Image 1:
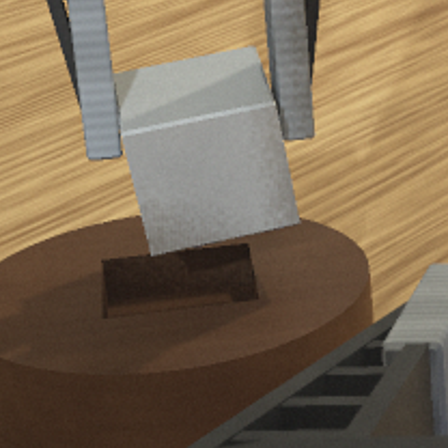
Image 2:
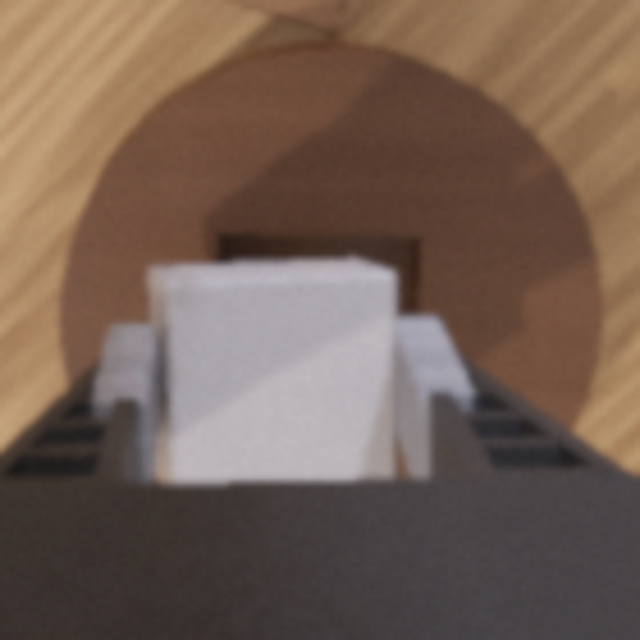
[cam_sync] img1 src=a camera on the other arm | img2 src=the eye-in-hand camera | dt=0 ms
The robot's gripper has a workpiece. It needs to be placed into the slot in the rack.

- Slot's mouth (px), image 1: (178, 279)
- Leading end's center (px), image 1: (218, 208)
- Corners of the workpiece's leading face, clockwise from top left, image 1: (142, 193), (276, 164), (296, 225), (155, 256)
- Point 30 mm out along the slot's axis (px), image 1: (154, 94)
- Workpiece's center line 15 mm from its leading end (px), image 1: (198, 121)
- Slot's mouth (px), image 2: (315, 335)
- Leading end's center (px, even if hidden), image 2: (254, 365)
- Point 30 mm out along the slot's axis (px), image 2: (337, 401)
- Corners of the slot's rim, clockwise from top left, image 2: (216, 233), (421, 236), (412, 434), (212, 431)
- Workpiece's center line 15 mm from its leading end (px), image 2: (275, 384)
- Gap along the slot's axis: 10.3 mm
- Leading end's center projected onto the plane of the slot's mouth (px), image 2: (251, 344)
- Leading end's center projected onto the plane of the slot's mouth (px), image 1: (225, 270)
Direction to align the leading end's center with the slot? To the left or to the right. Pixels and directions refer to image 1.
Left
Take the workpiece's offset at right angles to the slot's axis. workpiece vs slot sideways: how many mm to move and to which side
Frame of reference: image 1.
7.2 mm, left
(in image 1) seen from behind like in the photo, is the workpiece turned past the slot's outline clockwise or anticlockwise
anticlockwise
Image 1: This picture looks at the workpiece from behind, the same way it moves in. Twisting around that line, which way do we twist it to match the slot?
Clockwise.
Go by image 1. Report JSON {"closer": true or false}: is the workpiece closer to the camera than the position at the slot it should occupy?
{"closer": false}
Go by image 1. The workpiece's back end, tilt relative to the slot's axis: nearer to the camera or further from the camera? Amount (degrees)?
6° nearer
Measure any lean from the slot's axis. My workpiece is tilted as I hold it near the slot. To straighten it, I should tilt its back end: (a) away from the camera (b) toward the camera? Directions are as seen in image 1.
a
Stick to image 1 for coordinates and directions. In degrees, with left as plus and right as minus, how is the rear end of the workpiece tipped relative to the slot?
+5°
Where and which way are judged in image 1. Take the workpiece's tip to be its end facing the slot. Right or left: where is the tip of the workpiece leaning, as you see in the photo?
right
